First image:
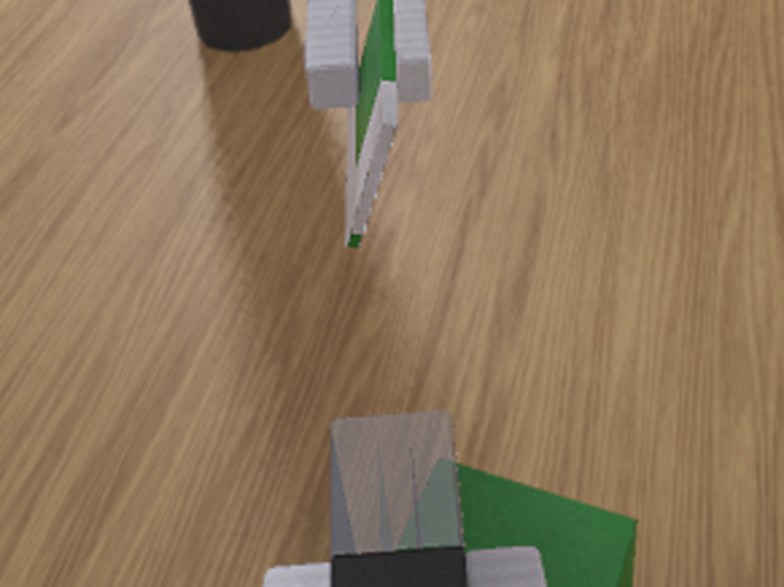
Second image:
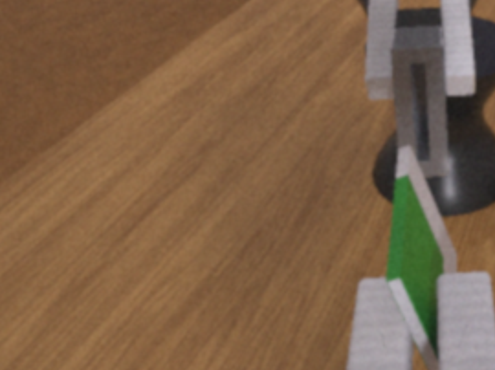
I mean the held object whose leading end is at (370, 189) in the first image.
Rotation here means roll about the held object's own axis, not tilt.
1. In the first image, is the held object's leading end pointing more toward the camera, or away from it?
toward
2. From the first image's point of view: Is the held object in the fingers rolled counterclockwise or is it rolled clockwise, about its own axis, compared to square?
clockwise
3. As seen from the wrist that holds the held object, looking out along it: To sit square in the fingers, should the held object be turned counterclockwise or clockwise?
clockwise
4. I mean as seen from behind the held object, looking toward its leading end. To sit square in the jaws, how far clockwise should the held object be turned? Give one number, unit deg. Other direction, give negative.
17
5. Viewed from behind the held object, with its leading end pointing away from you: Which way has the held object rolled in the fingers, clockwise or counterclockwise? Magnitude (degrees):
17 degrees counterclockwise
